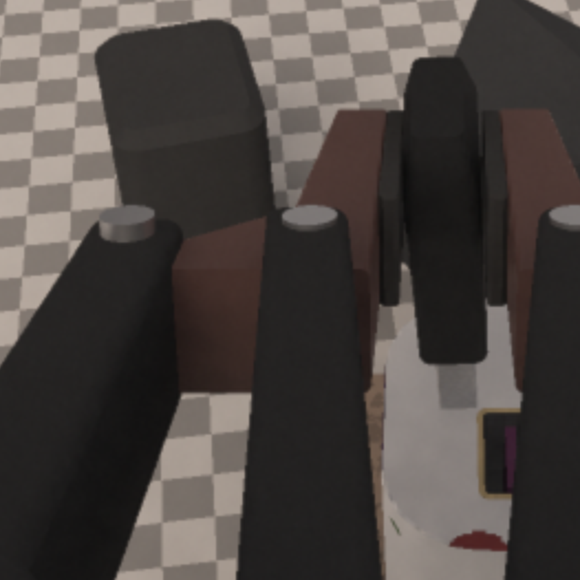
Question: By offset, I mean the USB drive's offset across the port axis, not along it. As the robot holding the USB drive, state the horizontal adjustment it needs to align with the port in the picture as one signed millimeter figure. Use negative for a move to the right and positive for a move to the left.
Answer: -6.0 mm
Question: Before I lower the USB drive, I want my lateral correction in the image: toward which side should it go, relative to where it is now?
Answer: The right.
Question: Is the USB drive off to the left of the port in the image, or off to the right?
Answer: It's off to the left.
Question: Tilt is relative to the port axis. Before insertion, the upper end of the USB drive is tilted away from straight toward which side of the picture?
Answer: Left
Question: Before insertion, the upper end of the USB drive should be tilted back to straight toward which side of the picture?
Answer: Right
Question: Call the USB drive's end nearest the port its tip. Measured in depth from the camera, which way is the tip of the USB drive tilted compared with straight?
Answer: Away from the camera
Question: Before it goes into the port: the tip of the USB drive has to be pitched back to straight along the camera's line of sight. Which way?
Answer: Toward the lens
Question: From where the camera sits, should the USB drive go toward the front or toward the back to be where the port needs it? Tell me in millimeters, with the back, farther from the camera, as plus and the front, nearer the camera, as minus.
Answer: -3.1 mm
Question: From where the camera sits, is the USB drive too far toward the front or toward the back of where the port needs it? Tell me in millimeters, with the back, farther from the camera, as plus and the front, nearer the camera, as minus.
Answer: +3.1 mm
